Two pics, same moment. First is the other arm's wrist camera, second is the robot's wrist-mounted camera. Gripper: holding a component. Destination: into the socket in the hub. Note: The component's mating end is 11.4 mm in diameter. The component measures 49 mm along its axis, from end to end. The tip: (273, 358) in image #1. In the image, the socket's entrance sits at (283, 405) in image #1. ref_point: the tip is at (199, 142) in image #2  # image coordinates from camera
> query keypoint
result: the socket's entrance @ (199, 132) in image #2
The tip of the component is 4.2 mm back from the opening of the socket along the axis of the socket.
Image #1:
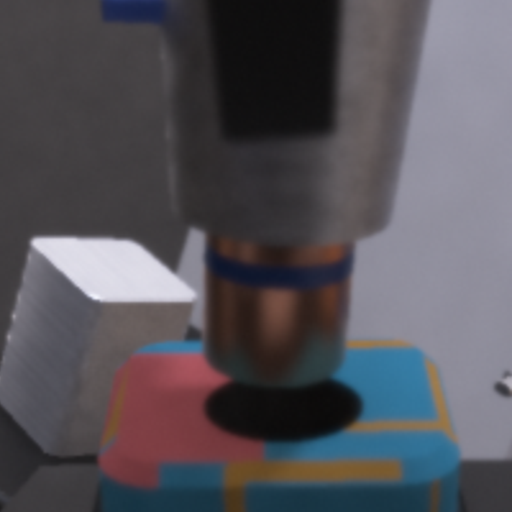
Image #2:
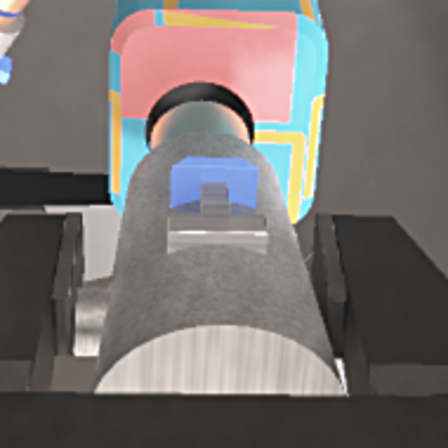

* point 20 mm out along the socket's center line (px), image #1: (282, 160)
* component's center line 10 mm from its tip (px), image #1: (280, 236)
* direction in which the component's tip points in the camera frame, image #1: [-0.04, 0.86, 0.50]
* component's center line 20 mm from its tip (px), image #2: (205, 240)
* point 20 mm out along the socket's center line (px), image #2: (202, 216)
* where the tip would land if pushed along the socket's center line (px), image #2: (199, 126)
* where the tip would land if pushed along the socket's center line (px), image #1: (273, 406)
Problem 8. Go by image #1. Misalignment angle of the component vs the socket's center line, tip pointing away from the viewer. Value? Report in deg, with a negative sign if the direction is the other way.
-1
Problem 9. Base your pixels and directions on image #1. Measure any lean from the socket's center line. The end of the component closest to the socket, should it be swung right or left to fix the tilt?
It should be swung right.
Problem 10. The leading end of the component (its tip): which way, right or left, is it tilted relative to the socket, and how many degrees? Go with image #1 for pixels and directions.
Left, 3°
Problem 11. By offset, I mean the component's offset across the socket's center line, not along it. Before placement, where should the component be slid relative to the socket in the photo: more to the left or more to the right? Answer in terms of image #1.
It should be slid more to the right.
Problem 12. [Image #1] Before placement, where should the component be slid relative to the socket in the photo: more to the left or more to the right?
It should be slid more to the right.
